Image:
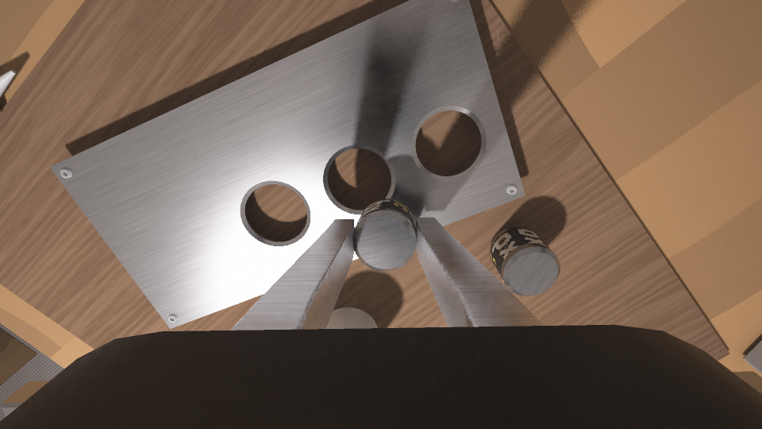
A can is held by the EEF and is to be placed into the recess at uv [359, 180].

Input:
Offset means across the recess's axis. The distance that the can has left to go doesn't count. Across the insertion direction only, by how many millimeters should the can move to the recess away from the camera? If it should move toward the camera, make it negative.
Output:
-21 mm
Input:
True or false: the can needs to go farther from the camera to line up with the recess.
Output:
False
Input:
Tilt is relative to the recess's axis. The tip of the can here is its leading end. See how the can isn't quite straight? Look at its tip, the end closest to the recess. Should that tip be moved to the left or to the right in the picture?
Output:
Left
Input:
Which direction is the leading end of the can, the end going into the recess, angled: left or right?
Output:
right
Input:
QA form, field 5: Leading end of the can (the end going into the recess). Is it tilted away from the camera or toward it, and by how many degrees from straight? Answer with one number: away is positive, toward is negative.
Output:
7.4°
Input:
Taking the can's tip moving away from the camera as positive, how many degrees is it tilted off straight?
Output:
7.4°
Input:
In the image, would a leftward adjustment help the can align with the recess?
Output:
Yes
